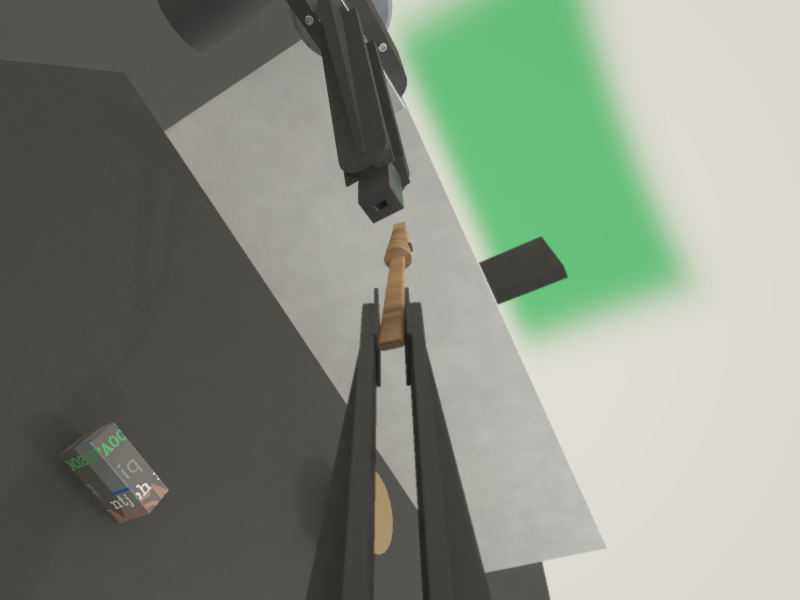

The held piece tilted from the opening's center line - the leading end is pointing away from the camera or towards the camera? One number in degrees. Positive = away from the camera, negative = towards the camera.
+9.6
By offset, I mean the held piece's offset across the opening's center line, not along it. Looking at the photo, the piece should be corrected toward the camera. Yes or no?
Yes
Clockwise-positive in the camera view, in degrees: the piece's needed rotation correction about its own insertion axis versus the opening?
-11.0°
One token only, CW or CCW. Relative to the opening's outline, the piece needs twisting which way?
CCW
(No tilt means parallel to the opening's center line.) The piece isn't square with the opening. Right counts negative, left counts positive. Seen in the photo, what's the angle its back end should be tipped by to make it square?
-5.1°
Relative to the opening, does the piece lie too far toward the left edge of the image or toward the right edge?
It lies too far toward the right edge.
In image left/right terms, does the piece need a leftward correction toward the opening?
Yes
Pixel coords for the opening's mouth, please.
(381,205)
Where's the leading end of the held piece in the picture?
(400,225)
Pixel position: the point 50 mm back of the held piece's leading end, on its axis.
(394,303)
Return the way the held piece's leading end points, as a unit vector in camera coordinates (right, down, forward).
[0.04, -0.60, 0.80]
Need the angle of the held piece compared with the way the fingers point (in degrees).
7.3 degrees
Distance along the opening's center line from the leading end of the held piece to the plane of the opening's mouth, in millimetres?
2 mm
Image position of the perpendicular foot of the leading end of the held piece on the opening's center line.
(381,208)
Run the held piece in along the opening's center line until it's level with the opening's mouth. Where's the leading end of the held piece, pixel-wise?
(400,222)
